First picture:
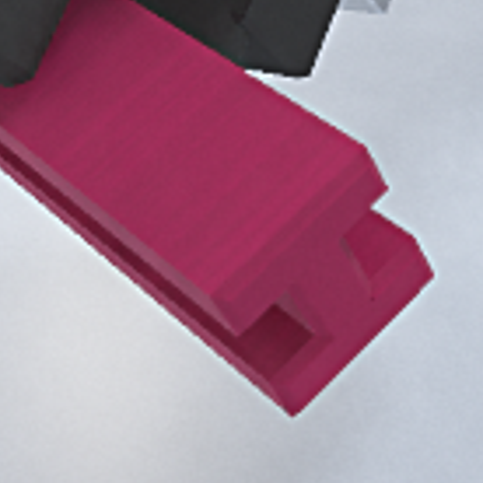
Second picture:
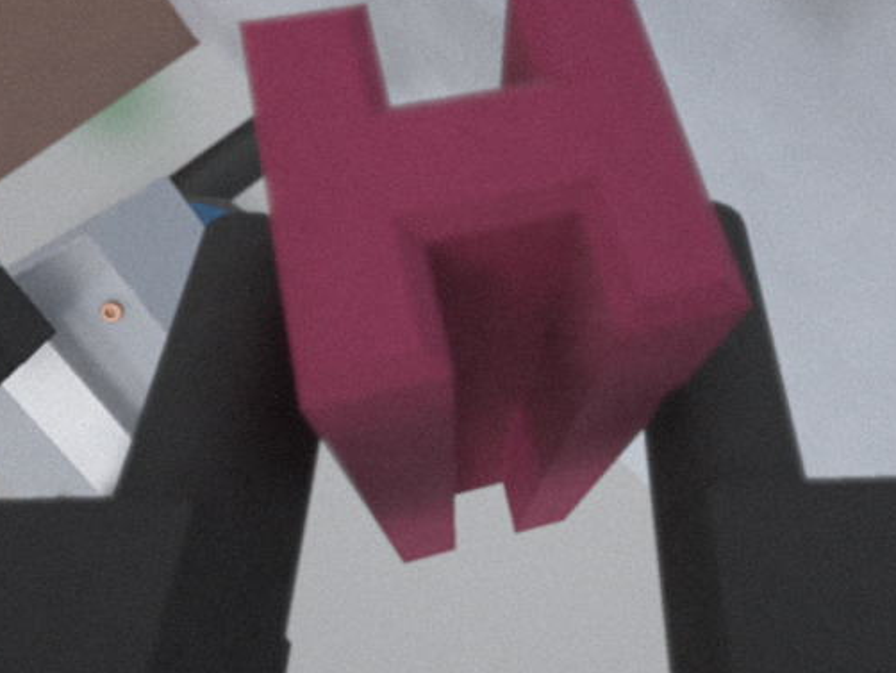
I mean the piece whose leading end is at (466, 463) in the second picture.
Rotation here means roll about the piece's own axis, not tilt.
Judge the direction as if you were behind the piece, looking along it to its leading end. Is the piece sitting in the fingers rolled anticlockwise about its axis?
Yes
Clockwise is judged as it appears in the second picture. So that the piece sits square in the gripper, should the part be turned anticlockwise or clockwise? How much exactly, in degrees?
14 degrees clockwise
